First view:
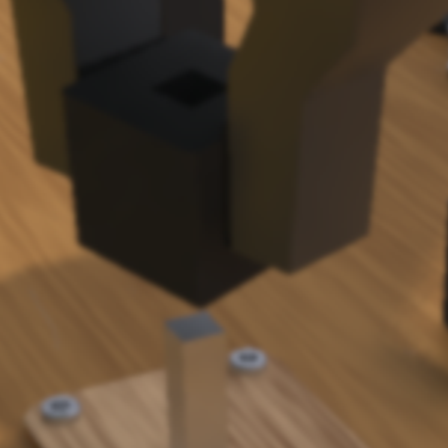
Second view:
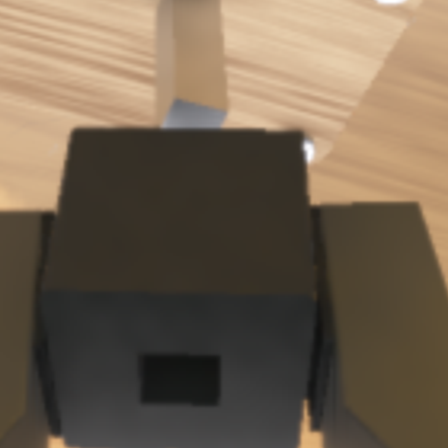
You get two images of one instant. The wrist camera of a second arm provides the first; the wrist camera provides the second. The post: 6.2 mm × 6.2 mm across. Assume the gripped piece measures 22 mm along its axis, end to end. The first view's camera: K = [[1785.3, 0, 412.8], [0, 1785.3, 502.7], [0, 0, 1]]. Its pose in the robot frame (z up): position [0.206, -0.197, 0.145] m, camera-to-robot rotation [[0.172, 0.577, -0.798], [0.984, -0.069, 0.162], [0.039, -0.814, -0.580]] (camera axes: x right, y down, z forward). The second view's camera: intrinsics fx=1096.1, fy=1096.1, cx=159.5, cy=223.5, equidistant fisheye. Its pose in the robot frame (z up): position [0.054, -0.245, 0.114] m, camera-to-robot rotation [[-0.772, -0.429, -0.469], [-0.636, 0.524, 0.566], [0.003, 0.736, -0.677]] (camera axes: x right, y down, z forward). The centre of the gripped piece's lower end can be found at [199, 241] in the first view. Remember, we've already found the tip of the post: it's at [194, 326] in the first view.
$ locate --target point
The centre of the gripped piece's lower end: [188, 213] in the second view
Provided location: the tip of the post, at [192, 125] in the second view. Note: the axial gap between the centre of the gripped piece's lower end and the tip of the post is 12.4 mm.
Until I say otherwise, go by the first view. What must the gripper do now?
Swing the gripped piece's rear end 5.2° away from the camera, pivoting on its leading end. Twist it 20.7° clockwise, as seen from its rear end. Move the gripped piece 1 mm left. Then push it straight on.
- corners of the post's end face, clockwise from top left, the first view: [163, 321], [206, 311], [226, 332], [182, 342]
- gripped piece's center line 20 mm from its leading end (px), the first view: [192, 100]
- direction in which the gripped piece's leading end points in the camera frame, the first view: [-0.04, 0.76, 0.65]
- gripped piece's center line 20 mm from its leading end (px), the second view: [180, 365]
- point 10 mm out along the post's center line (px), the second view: [194, 190]
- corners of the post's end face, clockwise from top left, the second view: [174, 97], [229, 112], [208, 151], [155, 138]
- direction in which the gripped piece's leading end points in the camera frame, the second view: [0.05, -0.68, 0.73]
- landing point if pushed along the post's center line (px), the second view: [185, 130]
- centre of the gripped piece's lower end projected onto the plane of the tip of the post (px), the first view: [202, 326]
